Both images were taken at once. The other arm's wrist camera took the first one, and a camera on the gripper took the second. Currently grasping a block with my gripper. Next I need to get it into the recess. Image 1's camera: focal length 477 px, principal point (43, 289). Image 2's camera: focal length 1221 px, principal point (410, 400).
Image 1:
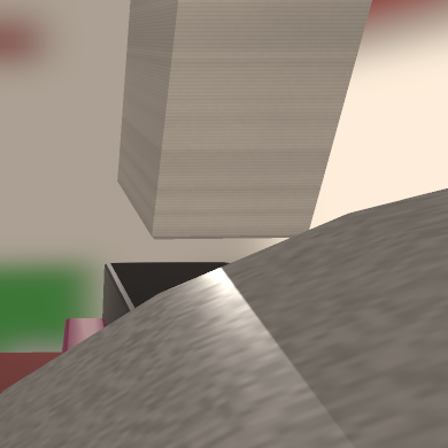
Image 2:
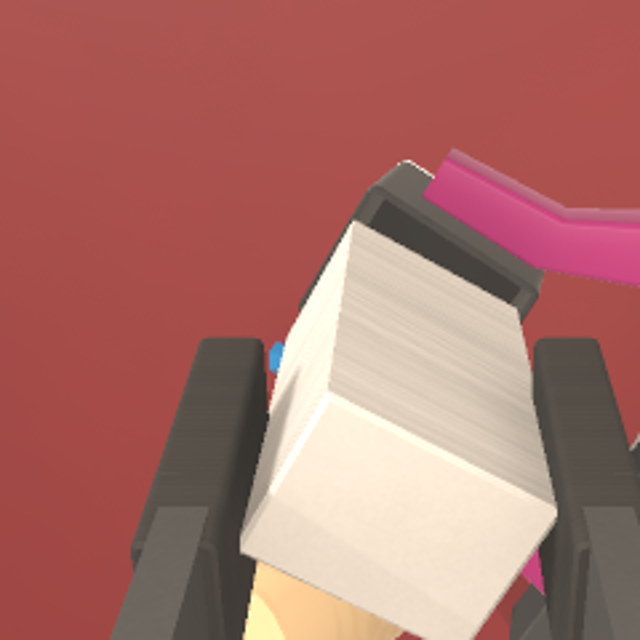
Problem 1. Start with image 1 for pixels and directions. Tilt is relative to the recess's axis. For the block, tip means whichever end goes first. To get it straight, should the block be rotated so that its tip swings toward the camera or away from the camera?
Toward the camera
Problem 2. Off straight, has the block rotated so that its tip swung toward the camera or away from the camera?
Away from the camera
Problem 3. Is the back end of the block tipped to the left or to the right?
right
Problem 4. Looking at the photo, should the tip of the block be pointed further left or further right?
It should be pointed further right.
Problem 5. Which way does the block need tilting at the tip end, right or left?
Right
